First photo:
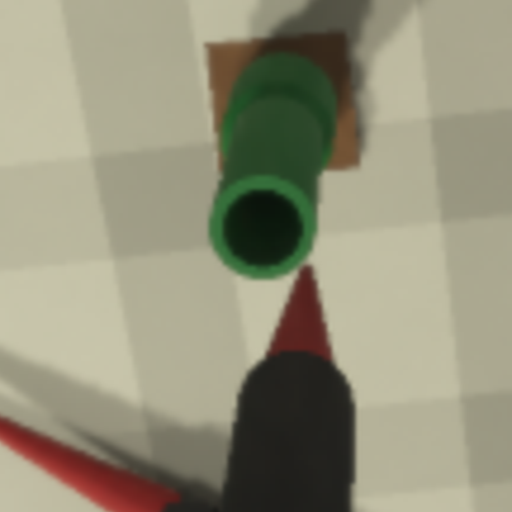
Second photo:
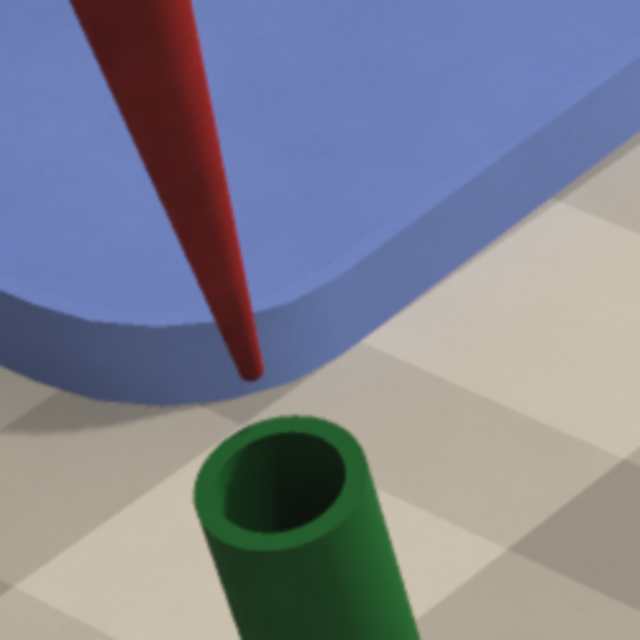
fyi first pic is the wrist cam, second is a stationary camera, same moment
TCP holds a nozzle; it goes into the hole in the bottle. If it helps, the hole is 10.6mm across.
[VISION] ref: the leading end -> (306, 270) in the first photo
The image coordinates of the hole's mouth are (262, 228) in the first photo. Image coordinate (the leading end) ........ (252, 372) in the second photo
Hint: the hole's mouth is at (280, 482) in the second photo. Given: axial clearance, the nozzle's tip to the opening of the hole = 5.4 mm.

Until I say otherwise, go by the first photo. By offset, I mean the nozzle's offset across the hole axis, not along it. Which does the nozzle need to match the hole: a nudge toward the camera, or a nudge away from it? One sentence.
It needs a nudge toward the camera.
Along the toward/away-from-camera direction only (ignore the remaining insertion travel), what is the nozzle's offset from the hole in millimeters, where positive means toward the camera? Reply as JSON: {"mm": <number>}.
{"mm": -3.4}
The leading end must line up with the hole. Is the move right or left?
left
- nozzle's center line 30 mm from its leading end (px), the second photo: (165, 103)
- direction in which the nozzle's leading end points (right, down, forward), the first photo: [0.01, -0.24, 0.97]
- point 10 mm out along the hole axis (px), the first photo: (259, 249)
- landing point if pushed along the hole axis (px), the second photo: (266, 418)
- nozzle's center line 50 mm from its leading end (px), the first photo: (295, 403)
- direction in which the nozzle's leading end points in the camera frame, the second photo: [0.21, 0.66, 0.72]
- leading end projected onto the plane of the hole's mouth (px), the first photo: (307, 259)
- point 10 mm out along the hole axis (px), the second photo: (253, 398)
